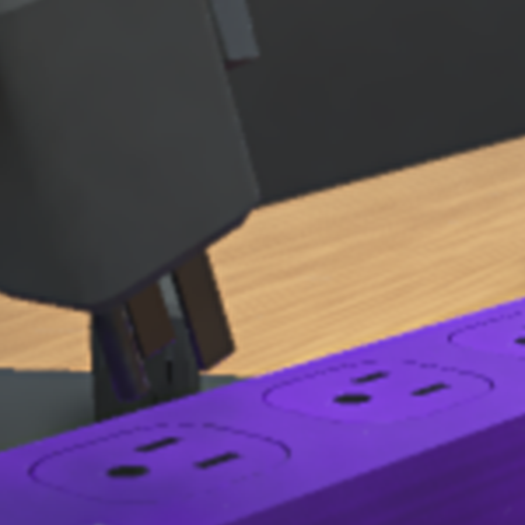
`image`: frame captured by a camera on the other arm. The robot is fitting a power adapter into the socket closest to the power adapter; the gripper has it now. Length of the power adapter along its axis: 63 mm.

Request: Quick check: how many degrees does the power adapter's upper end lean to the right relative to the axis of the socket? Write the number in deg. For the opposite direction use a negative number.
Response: -12.4
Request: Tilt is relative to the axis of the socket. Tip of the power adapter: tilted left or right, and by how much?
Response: Right by 12.4°
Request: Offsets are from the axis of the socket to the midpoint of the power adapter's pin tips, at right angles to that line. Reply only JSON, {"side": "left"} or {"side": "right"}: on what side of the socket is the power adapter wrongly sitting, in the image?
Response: {"side": "right"}
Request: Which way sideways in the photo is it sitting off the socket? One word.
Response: right
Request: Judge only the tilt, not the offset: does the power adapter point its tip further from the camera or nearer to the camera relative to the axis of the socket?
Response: further
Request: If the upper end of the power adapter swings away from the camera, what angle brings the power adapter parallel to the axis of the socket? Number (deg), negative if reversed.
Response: 11.4
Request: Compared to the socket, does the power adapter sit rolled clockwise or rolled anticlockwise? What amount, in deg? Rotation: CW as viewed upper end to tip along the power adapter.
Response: anticlockwise, 0.7°
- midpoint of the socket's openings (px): (160, 461)
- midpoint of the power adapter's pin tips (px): (163, 373)
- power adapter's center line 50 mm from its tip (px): (58, 40)
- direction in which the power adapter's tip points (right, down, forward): [0.26, 0.90, 0.36]
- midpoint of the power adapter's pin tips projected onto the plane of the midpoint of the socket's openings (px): (168, 457)
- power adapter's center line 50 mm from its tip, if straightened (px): (139, 16)
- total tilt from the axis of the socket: 16.7°
